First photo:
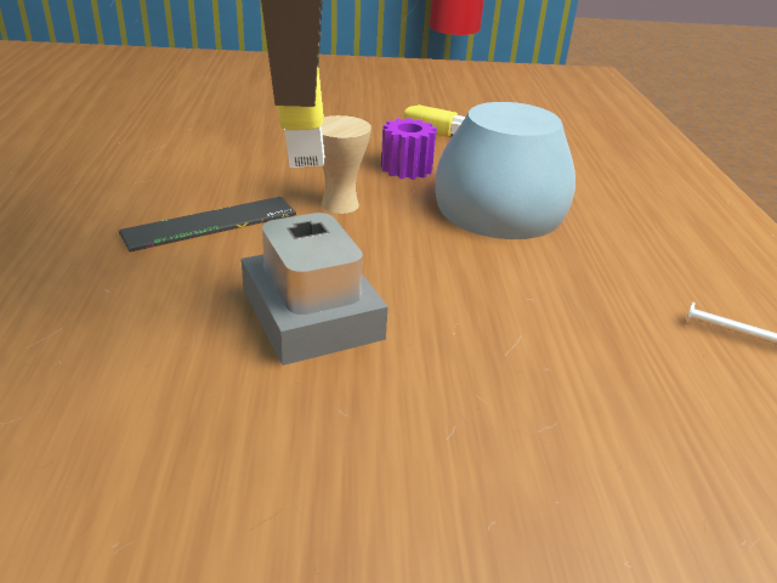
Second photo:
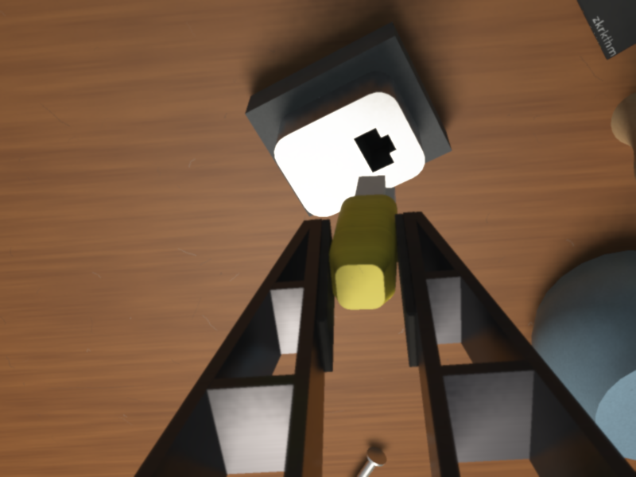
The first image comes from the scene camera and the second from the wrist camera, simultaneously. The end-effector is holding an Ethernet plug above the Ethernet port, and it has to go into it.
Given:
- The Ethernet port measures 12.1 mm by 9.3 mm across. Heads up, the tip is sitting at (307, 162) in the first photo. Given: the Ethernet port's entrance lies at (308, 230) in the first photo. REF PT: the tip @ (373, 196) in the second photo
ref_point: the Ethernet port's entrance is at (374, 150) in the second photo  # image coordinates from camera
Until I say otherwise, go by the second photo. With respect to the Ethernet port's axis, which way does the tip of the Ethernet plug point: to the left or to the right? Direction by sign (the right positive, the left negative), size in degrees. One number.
4.6

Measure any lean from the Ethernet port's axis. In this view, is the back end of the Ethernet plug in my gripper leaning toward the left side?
Yes

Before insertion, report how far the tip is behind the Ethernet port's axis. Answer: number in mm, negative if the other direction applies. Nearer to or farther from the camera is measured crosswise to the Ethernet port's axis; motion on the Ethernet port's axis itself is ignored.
0.1

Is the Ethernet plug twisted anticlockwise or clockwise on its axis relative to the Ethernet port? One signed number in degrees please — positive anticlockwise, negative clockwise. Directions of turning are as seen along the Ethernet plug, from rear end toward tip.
-22.6

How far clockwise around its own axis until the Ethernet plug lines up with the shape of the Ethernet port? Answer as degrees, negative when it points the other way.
-22.6

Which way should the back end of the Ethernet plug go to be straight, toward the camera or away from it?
Away from the camera, by 5.7°.

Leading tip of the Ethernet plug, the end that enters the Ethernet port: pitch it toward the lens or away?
Toward the lens
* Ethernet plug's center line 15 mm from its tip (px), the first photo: (302, 121)
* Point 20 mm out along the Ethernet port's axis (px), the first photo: (307, 180)
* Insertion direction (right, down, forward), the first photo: [-0.06, 0.82, 0.56]
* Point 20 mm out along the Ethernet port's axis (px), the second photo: (376, 183)
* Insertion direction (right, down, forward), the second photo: [0.03, -0.51, 0.86]
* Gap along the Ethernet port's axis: 27.3 mm
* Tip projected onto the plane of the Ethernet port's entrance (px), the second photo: (370, 151)
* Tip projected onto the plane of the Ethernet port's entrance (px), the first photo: (308, 231)

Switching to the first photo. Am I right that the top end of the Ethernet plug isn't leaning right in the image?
Yes

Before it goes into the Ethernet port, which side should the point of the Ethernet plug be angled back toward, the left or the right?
It should be angled back toward the left.
